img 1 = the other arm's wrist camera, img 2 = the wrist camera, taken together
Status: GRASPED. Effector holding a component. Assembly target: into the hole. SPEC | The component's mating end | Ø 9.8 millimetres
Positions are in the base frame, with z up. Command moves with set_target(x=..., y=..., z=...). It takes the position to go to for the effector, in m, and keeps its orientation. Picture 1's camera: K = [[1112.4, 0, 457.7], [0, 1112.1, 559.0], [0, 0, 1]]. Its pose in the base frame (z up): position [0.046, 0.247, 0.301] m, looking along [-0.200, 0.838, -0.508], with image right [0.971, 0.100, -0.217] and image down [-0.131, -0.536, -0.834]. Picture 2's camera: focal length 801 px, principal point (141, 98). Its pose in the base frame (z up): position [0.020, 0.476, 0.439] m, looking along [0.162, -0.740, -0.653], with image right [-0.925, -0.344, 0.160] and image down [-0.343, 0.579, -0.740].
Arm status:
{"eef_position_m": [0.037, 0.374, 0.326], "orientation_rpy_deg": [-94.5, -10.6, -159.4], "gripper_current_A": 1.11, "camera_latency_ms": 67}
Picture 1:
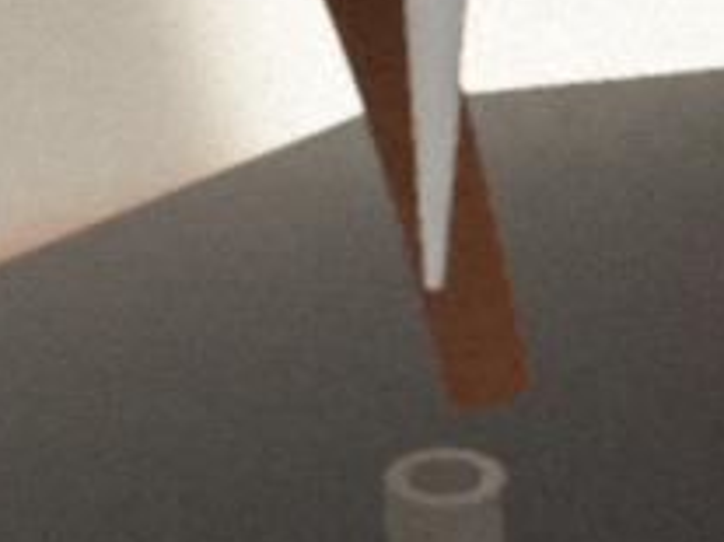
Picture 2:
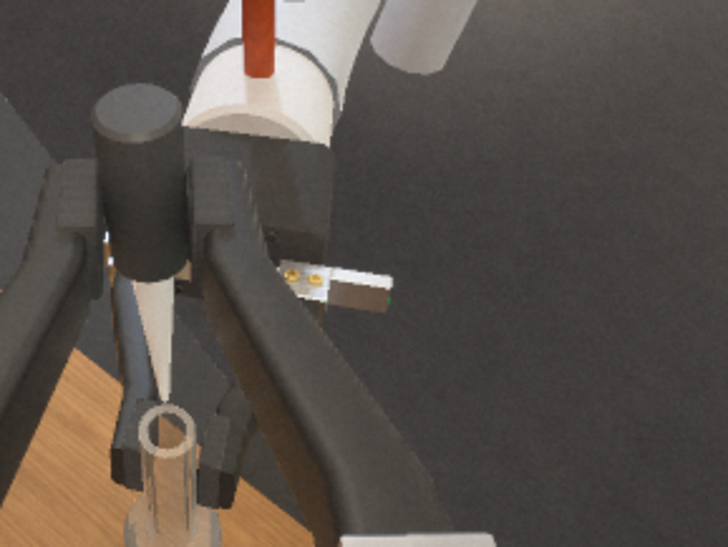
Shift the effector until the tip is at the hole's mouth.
set_target(x=0.034, y=0.369, z=0.303)
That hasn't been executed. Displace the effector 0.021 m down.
set_target(x=0.037, y=0.374, z=0.305)
